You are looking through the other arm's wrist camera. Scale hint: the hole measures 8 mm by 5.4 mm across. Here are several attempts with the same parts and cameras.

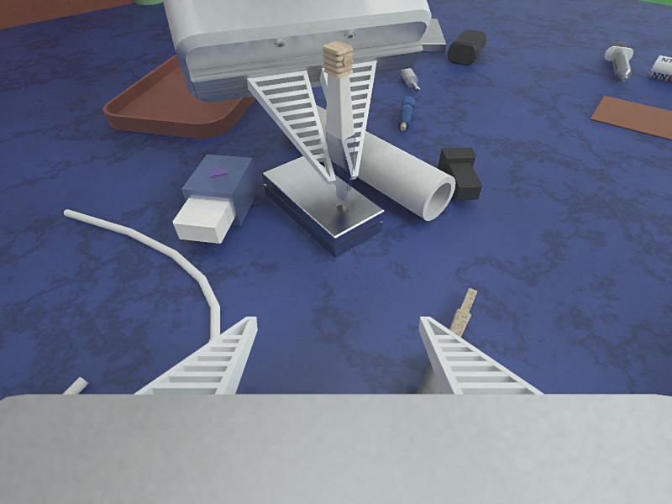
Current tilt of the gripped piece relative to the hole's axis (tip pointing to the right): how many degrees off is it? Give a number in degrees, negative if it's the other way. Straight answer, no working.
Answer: 1
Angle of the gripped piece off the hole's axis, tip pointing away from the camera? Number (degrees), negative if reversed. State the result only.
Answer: 0
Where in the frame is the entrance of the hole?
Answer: (342, 209)
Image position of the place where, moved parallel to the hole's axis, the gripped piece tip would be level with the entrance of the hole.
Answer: (341, 206)
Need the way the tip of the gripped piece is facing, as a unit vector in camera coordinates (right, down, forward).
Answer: [0.03, 0.70, 0.71]

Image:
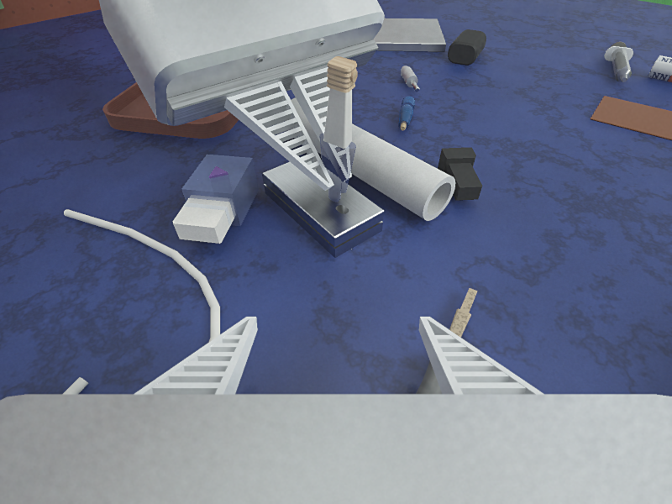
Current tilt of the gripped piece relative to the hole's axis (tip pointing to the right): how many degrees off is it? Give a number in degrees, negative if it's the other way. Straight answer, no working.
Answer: -3
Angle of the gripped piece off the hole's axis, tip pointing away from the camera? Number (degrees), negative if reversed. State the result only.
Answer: 5
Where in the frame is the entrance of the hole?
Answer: (342, 209)
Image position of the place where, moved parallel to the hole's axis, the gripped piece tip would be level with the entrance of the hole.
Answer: (334, 199)
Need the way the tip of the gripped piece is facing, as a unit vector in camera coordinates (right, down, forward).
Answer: [-0.05, 0.64, 0.77]

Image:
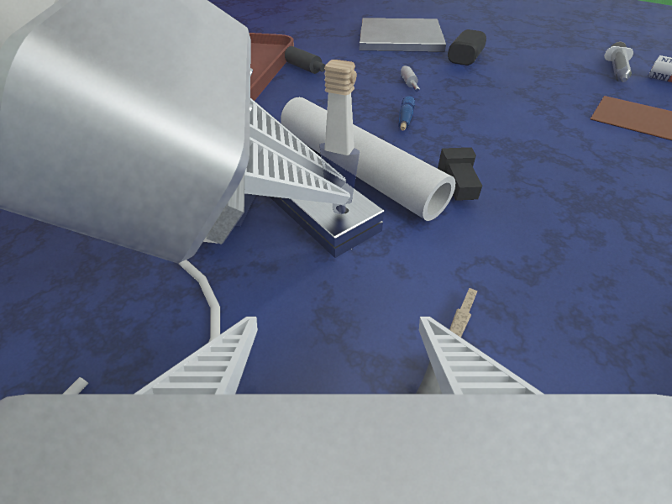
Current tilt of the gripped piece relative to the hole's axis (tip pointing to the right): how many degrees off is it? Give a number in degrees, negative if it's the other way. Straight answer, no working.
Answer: -1
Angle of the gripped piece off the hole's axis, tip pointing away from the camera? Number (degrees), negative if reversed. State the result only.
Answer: 0
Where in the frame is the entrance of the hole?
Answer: (342, 209)
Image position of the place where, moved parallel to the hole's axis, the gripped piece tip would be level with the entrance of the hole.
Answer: (339, 214)
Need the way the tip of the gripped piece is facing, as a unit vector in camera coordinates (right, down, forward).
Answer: [0.00, 0.69, 0.72]

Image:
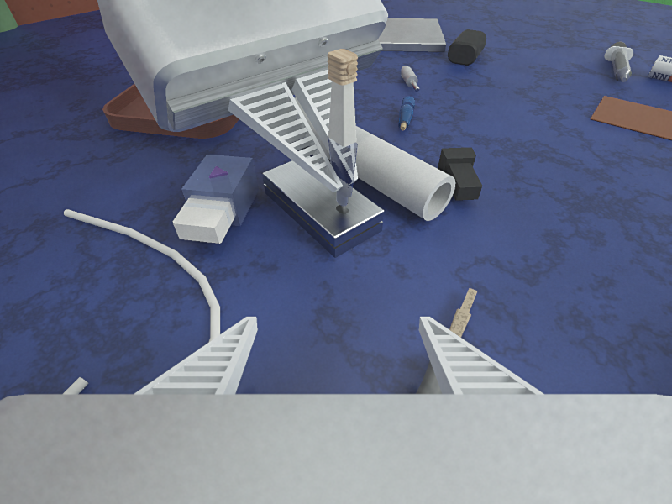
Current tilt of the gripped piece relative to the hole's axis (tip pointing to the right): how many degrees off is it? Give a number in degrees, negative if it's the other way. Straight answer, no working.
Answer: 0
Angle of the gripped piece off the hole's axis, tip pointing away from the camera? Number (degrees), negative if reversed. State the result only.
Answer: 0
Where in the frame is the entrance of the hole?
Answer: (342, 209)
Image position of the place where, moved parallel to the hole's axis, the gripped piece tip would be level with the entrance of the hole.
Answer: (342, 209)
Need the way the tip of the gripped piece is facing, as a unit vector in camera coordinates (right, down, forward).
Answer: [0.01, 0.70, 0.72]

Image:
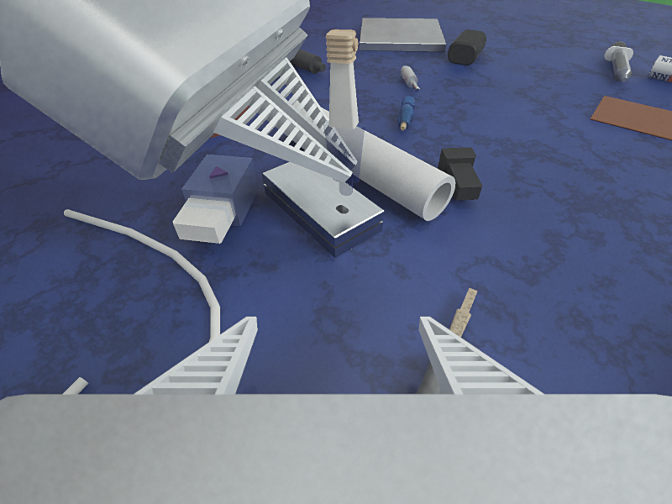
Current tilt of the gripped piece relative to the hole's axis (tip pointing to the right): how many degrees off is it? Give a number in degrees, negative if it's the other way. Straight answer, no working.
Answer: 2
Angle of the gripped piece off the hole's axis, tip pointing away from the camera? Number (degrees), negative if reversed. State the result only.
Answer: -3
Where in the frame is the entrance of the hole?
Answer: (342, 209)
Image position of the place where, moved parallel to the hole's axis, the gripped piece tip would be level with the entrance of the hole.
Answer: (345, 210)
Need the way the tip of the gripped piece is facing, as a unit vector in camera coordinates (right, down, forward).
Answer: [0.05, 0.73, 0.69]

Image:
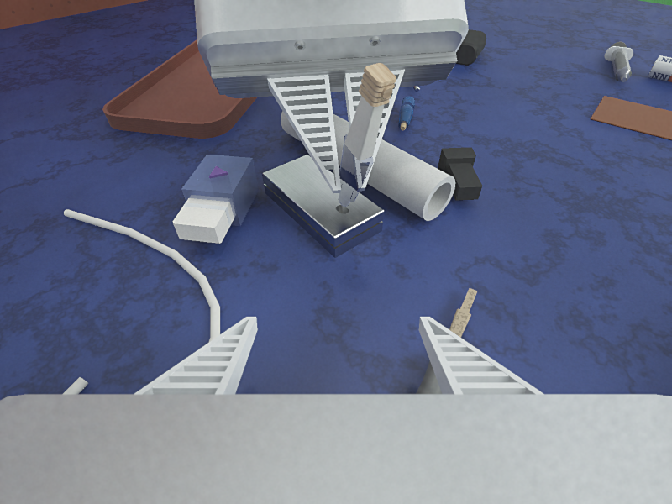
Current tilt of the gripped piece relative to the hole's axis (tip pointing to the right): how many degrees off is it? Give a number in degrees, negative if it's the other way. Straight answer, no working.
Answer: -10
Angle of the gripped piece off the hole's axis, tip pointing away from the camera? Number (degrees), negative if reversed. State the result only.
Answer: 13
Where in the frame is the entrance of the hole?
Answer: (342, 209)
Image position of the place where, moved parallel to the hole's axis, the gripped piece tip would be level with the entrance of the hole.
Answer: (343, 213)
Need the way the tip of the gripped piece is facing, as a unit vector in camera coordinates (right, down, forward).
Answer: [-0.16, 0.51, 0.85]

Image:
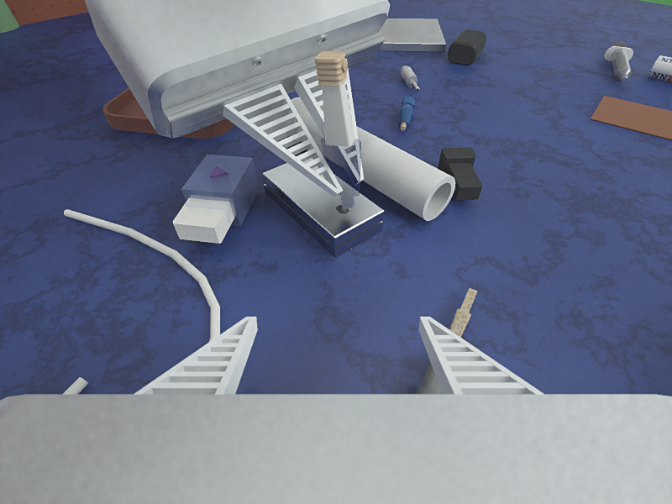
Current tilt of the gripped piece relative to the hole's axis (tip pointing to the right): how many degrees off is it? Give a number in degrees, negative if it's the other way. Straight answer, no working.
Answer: 6
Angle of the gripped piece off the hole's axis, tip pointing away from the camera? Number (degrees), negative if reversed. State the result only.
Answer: 0
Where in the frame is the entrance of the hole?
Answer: (342, 209)
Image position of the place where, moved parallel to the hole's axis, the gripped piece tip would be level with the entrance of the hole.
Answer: (348, 213)
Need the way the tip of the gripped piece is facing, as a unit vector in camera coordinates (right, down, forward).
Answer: [0.12, 0.69, 0.72]

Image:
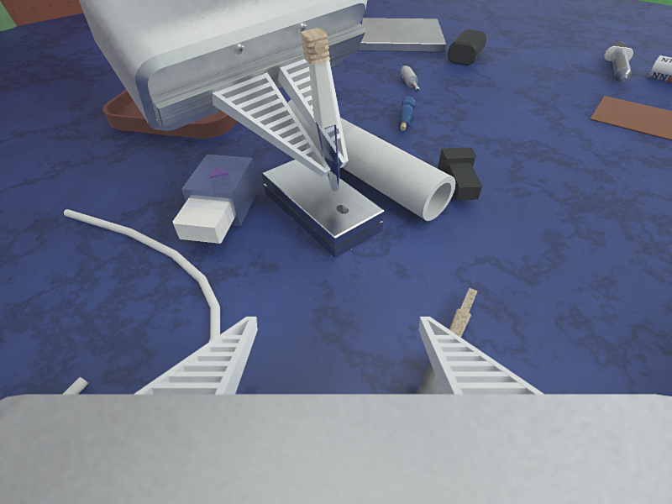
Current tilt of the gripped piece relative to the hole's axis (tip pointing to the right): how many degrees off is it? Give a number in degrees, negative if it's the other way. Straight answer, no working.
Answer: 6
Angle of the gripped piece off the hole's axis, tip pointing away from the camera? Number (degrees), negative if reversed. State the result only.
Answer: -1
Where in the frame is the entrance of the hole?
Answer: (342, 209)
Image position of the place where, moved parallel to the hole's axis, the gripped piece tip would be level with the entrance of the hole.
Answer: (334, 203)
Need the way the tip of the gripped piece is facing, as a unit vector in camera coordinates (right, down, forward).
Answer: [0.11, 0.70, 0.70]
